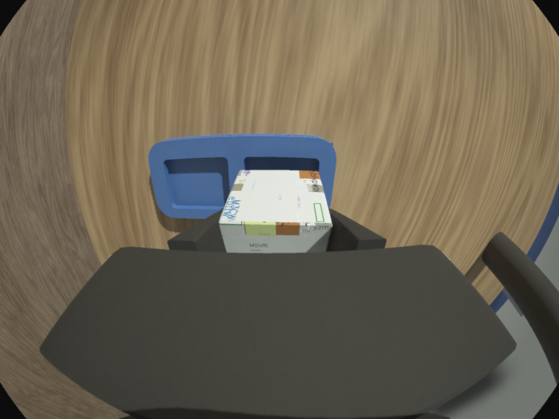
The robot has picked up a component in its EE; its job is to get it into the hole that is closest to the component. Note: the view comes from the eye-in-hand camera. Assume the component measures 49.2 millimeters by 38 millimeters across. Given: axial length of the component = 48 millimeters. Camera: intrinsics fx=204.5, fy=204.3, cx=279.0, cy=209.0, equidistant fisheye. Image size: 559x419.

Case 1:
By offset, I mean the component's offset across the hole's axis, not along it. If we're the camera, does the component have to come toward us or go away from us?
toward us
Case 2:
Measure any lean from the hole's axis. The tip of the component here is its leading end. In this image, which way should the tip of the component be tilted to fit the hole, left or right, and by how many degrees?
Left, 2 degrees
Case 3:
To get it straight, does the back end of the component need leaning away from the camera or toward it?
Toward the camera
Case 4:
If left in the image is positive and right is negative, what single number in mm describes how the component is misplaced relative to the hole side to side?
+1.7 mm
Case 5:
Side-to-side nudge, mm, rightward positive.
1.7 mm
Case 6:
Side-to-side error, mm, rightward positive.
-1.7 mm
